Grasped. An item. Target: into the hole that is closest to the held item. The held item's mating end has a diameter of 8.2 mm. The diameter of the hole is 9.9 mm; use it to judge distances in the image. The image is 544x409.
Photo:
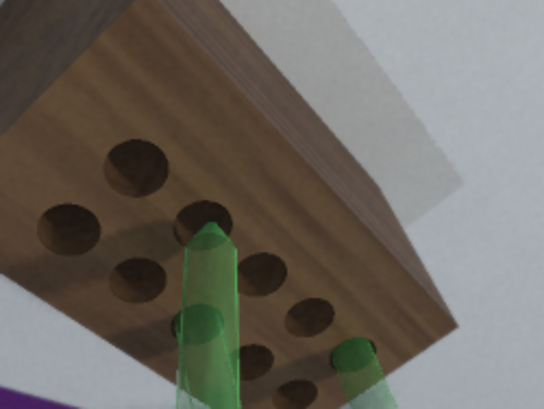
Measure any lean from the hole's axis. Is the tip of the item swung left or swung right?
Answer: It's swung right.
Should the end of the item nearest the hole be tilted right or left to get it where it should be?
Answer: left
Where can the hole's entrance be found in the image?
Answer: [202, 226]
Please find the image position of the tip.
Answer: [211, 227]
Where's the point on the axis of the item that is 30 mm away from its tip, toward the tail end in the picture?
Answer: [208, 355]
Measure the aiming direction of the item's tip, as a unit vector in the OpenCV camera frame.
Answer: [-0.04, -0.72, 0.70]
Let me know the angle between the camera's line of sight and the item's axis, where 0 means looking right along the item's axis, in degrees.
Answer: 35°
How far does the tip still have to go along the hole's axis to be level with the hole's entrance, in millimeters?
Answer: 0.3 mm
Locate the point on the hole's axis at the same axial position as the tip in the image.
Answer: [203, 227]
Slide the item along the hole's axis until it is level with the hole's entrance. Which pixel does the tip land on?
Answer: [211, 225]
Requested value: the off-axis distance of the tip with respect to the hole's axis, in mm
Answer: 1.4 mm
